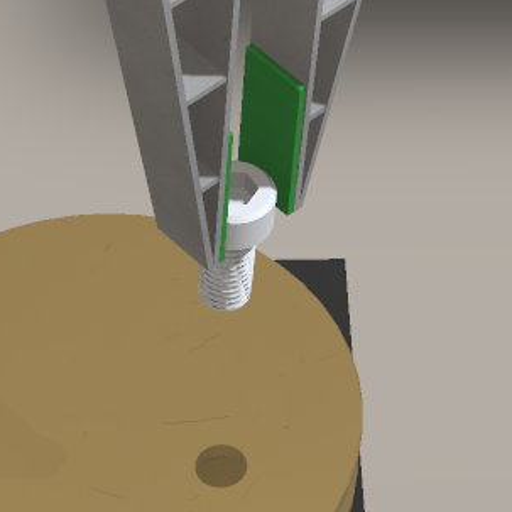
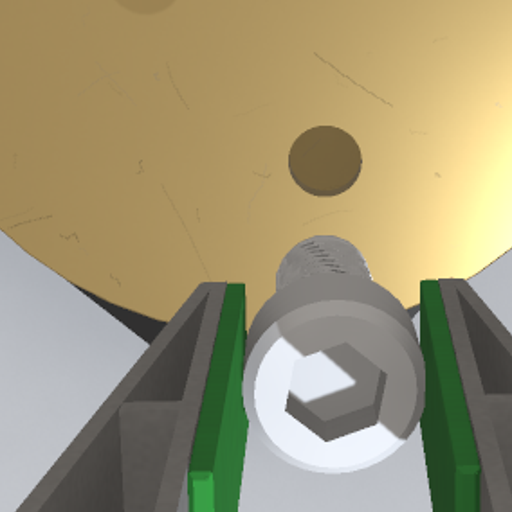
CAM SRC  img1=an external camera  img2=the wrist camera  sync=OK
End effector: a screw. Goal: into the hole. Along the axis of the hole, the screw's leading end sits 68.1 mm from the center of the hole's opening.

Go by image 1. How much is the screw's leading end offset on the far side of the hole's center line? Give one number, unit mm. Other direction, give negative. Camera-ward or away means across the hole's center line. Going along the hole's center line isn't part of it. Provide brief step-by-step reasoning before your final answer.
Image 1: leading end at (224, 292), hole at (221, 466)
Image 2: leading end at (323, 279), hole at (325, 161)
Let g be the gap along the axis, d the offset away from image 1's camera, and s the offset to the right in image 1
s ≈ -1.0 mm
In image 1 it looks 39.1 mm out along the axis: 0.56 g + 0.83 d = 39.1
In image 2 it looks 14.7 mm out along the axis: 0.24 g - 0.71 d + 0.67 s = 14.7
Solving: g = 67.9 mm, d = 1.3 mm
Final answer: 1.3
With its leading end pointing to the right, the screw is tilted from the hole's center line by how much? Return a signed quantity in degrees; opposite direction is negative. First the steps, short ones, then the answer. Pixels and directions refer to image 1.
Leading end at (224, 292)
30 mm back along its center line: (232, 204)
If it were straight, that would be at (228, 207)
The difference has a component of 3.9 px to the right
At about 4.66 px/mm, that's 3.9 / 4.66 = 0.8 mm
Its rear end leans asin(0.8 / 30) = 2° that way, so its leading end points to the left
Final answer: -2
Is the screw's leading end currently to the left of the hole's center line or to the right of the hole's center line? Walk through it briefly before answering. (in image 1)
Leading end at (224, 292), hole at (221, 466)
Gap along the axis ≈ 68.1 mm
Pushed straight in, it lands at (217, 462)
Its miss has a component of 4.1 px to the left
Scale that way ≈ 4.1 px/mm
Offset = 4.1 / 4.1 = 1.0 mm
Final answer: Left
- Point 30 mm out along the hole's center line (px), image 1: (224, 394)
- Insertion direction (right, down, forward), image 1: [-0.18, 0.68, 0.71]
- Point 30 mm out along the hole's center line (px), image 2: (324, 207)
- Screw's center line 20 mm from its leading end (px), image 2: (330, 336)
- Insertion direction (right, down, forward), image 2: [-0.05, -0.20, 0.98]
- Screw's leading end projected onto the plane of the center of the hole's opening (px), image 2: (325, 153)
